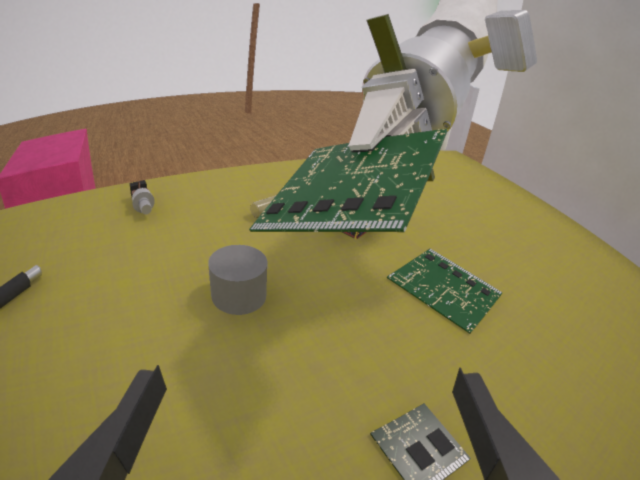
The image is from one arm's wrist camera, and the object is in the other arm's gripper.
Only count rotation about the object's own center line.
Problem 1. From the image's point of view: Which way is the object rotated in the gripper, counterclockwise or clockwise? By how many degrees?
counterclockwise, 4 degrees
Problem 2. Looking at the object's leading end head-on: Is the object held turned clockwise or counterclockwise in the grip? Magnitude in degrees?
counterclockwise, 4 degrees
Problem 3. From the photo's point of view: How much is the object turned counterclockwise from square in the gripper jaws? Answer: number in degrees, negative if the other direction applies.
4
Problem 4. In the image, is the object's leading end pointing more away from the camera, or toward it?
toward
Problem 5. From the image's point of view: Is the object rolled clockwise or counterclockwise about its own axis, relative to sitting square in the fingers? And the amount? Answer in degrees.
counterclockwise, 4 degrees
